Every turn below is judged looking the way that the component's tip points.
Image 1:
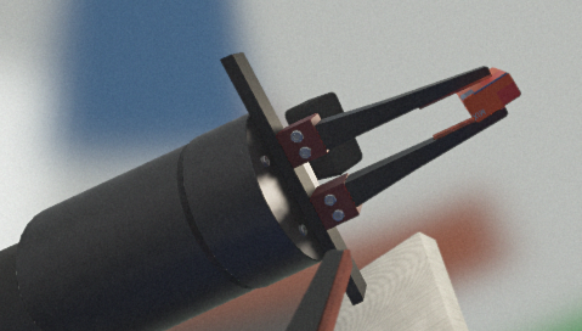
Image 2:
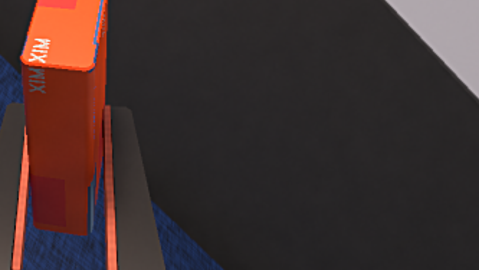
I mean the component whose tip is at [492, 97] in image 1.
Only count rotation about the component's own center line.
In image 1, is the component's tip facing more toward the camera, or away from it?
Toward
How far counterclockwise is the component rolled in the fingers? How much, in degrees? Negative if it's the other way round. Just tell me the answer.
-7.4
